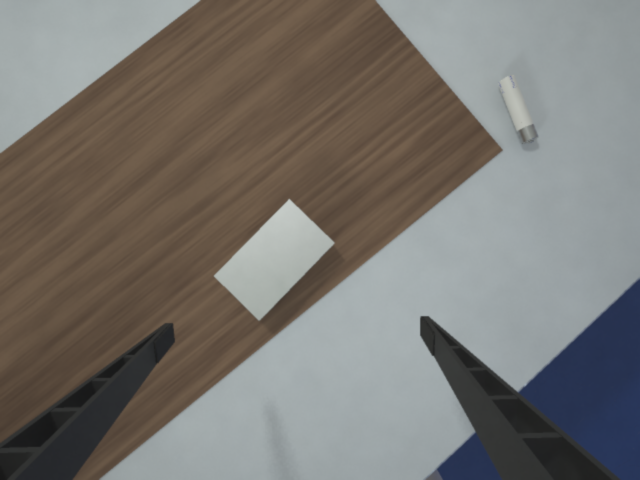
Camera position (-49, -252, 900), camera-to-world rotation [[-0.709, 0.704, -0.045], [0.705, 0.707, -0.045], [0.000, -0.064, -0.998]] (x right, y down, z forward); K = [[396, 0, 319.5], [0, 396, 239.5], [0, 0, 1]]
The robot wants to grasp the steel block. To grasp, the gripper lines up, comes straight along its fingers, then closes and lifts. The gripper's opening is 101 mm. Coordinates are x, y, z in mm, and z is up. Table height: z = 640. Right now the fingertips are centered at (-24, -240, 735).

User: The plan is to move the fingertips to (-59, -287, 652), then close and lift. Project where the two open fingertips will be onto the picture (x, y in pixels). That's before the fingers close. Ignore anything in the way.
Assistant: (211, 216) and (371, 211)

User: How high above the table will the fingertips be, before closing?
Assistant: 12 mm

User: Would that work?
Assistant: No

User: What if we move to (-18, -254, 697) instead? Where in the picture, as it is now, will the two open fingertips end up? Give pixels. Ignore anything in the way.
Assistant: (172, 307) and (372, 301)

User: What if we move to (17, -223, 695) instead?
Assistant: (166, 399) and (366, 394)
